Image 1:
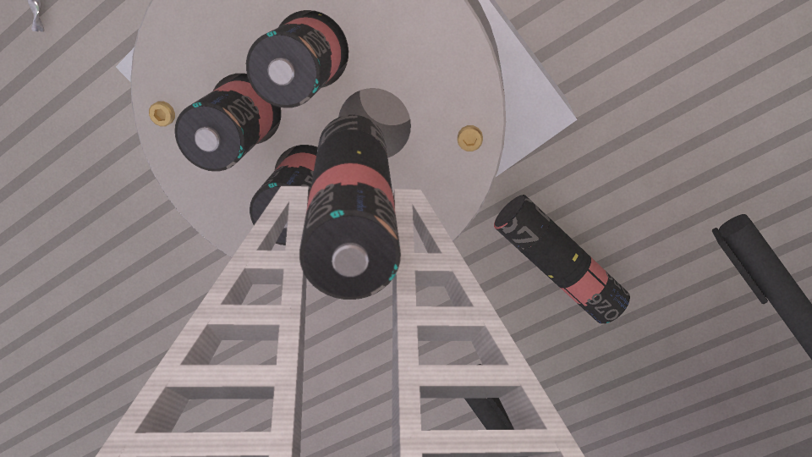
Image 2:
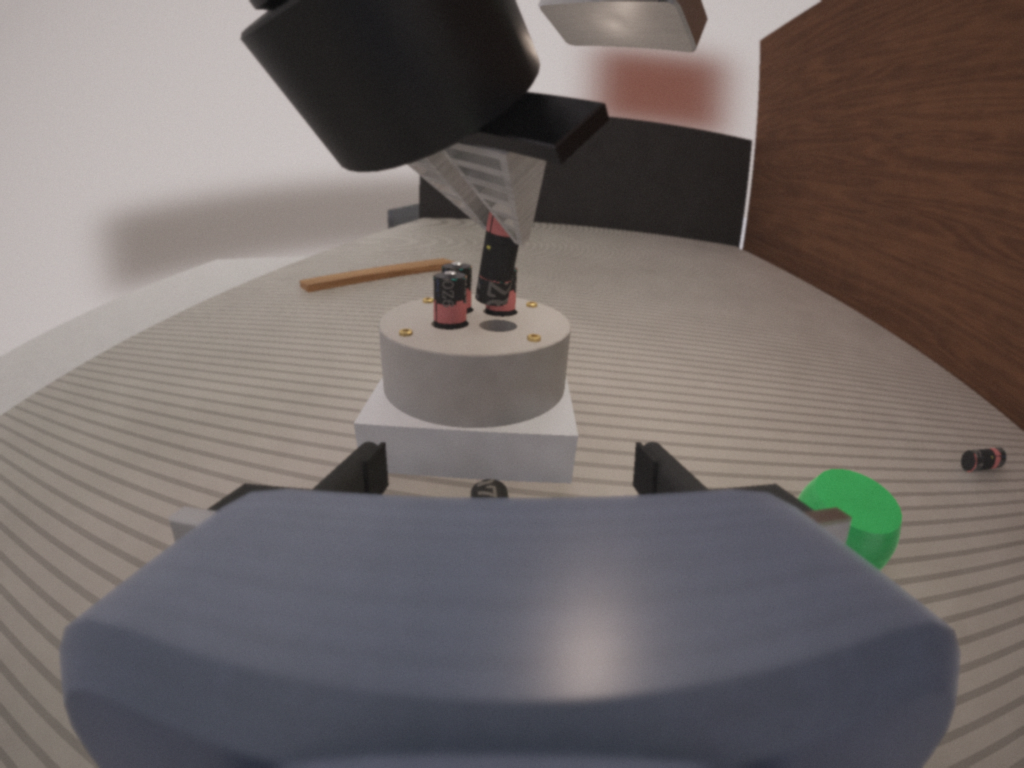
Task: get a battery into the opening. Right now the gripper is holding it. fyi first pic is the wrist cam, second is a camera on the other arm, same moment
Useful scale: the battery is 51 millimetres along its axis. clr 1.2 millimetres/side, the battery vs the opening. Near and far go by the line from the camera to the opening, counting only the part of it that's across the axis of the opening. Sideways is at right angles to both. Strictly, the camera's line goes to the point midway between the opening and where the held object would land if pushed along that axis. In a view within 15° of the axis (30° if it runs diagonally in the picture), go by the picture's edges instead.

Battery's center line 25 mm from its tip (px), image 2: (501, 244)
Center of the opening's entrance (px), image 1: (374, 124)
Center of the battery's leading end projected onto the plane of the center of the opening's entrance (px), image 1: (361, 131)
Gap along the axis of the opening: 11 mm
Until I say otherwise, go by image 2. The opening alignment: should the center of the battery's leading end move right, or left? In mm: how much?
Right, 3 mm
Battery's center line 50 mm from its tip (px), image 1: (350, 257)
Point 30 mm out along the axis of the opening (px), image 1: (349, 170)
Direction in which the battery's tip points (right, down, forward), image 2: [-0.18, 0.83, 0.53]
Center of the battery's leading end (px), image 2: (491, 300)
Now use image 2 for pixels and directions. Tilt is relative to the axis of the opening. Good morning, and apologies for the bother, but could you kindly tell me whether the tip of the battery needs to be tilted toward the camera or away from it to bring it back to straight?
Toward
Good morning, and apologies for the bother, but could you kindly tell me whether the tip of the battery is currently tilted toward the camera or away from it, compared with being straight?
Away
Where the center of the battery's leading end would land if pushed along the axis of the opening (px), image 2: (490, 324)
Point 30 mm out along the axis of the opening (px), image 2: (500, 257)
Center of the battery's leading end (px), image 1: (352, 147)
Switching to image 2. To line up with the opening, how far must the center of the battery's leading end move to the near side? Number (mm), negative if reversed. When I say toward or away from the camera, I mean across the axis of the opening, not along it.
1
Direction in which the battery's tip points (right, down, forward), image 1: [-0.07, -0.43, 0.90]
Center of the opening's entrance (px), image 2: (498, 325)
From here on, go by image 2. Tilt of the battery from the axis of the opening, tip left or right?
Left
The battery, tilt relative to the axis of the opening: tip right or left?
Left
